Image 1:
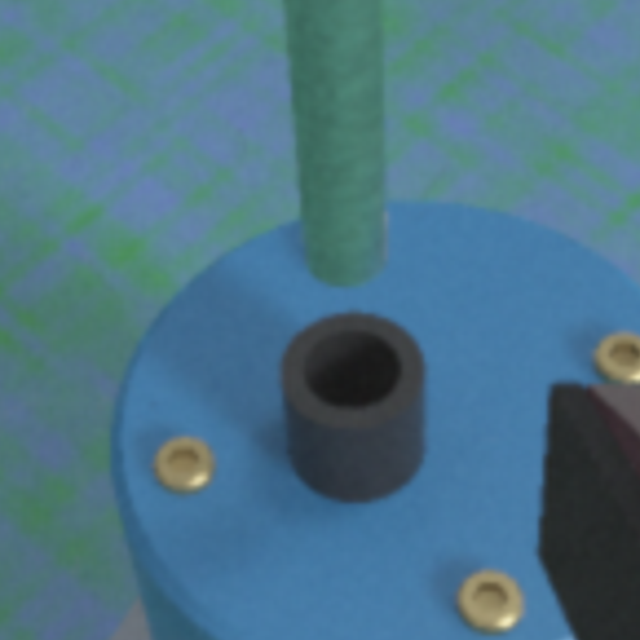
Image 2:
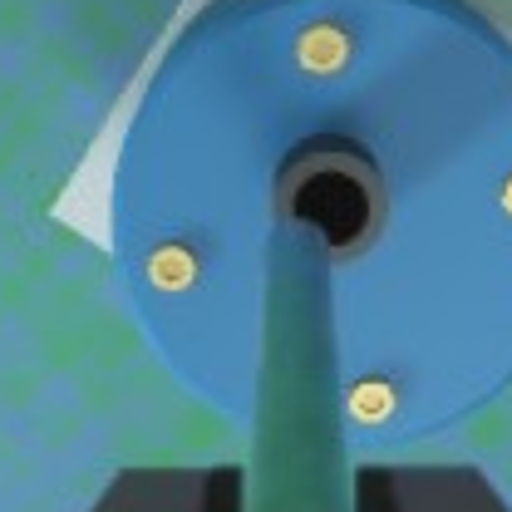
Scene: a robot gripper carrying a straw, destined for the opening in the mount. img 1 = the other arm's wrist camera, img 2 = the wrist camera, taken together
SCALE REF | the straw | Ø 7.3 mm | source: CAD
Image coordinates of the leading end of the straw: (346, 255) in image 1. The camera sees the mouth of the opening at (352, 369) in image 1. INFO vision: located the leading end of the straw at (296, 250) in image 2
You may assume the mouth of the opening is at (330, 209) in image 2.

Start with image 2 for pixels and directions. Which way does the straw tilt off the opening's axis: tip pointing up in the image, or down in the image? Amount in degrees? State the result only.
0 deg
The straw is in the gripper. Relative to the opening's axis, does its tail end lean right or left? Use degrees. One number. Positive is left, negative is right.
0
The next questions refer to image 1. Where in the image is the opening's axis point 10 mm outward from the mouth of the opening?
(348, 306)
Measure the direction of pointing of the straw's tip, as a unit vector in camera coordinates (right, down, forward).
[0.10, 0.59, 0.80]
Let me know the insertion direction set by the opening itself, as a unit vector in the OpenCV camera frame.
[0.10, 0.59, 0.80]
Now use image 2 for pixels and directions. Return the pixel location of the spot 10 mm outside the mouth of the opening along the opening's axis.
(332, 227)
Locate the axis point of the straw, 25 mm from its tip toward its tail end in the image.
(297, 310)
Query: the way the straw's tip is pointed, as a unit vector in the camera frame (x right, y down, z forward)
[-0.02, -0.34, 0.94]
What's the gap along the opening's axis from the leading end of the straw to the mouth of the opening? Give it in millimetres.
23 mm
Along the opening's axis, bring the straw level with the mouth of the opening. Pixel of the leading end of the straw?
(295, 206)
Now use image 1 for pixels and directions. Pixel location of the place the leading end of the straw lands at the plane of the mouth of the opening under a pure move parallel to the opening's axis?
(354, 405)
